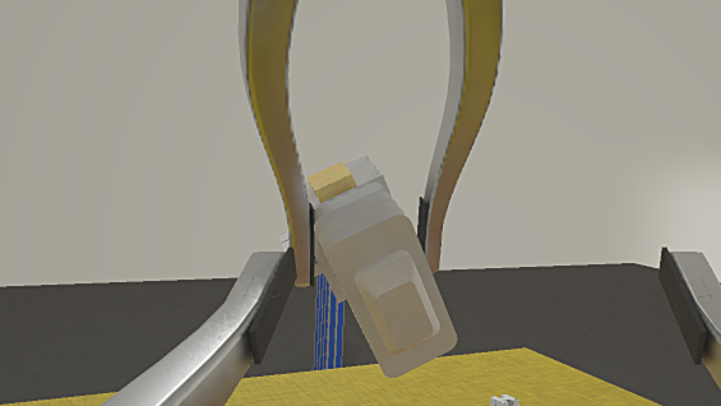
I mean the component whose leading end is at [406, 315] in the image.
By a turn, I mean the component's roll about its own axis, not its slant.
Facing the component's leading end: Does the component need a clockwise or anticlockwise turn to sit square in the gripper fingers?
clockwise
